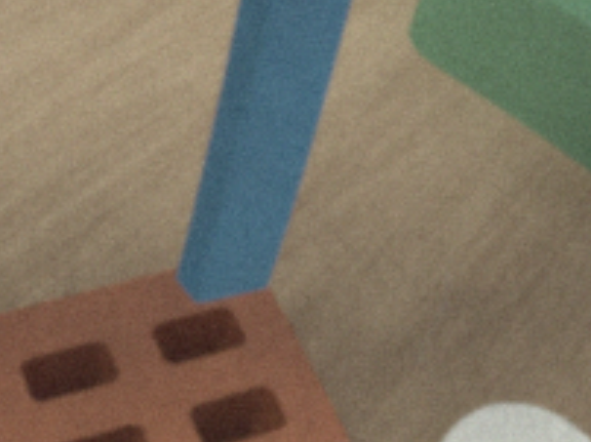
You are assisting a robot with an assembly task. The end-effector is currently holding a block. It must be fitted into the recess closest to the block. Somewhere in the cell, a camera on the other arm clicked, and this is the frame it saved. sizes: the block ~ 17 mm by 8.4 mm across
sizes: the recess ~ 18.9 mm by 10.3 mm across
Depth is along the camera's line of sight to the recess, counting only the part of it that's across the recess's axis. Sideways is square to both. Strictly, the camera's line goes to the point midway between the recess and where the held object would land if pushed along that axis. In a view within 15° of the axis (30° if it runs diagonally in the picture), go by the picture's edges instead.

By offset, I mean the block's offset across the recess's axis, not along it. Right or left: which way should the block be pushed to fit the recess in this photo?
It should be pushed to the left.

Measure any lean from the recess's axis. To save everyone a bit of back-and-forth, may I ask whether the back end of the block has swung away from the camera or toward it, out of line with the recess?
Away

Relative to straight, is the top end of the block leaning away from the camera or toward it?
It leans 15 degrees away from the camera.

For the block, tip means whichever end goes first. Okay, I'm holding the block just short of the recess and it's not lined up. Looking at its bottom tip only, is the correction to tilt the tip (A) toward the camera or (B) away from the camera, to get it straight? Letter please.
B

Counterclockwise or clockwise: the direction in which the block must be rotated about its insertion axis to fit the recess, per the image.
clockwise

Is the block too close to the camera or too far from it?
Too close

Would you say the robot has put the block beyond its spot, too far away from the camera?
No

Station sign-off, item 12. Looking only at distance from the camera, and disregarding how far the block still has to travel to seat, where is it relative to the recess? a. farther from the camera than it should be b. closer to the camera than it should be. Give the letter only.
b
